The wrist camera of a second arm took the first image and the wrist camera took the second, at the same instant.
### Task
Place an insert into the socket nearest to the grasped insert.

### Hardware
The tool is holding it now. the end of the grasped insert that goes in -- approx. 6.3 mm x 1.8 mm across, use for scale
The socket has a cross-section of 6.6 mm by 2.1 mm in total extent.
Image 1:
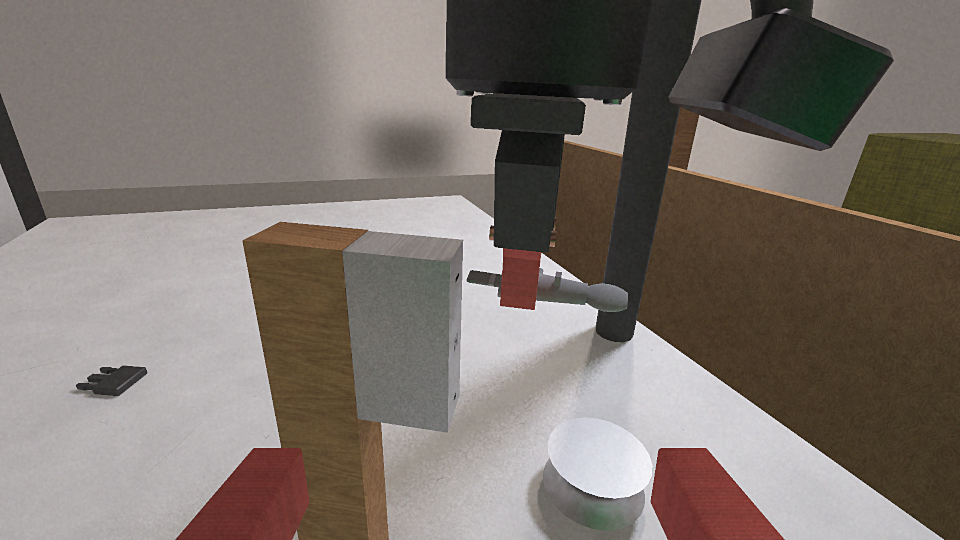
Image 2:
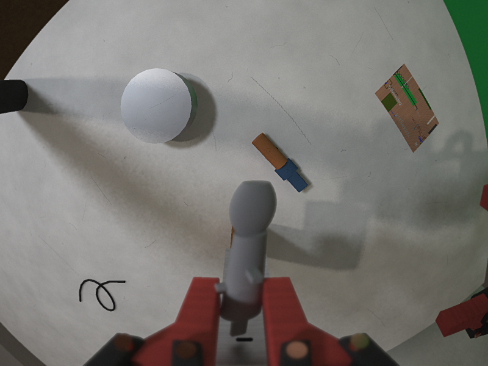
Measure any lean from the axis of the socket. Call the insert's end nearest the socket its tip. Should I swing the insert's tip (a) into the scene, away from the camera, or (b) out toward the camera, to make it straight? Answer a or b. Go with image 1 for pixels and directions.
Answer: b
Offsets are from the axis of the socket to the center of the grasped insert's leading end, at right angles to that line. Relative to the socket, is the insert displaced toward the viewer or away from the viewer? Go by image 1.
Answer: Away from the viewer
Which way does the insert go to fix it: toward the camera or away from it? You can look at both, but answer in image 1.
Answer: Toward the camera, 2.2 mm.
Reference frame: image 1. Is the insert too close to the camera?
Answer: No.
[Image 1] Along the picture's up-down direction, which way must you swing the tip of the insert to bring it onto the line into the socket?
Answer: Downward
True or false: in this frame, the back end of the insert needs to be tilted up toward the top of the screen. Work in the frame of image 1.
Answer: True
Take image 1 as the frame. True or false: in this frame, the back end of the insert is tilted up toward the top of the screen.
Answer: False
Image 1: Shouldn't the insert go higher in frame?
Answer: No
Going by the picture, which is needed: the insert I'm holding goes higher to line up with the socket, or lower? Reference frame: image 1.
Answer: lower
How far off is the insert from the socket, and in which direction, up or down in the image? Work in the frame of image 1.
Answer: 1.1 mm up
